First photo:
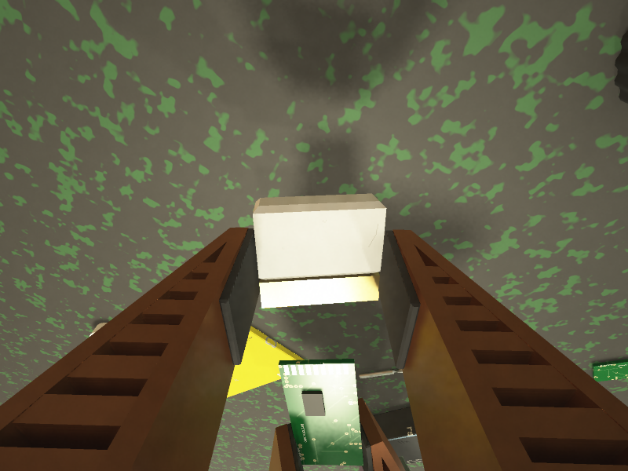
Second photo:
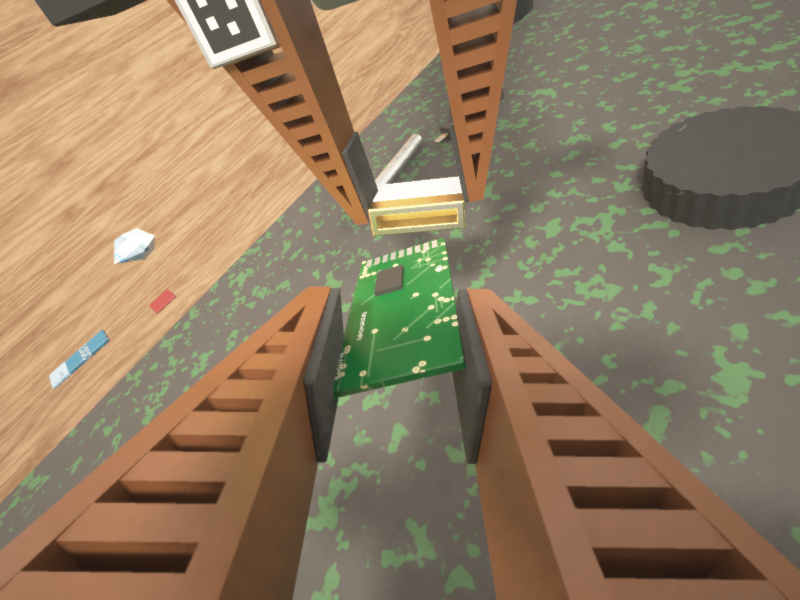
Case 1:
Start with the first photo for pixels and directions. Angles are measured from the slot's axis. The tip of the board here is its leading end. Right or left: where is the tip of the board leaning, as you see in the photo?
left
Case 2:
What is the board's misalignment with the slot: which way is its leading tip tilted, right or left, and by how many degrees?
Left, 6 degrees
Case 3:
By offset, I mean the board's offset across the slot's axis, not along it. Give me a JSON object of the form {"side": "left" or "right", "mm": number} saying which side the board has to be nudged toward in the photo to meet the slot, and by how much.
{"side": "right", "mm": 1.0}
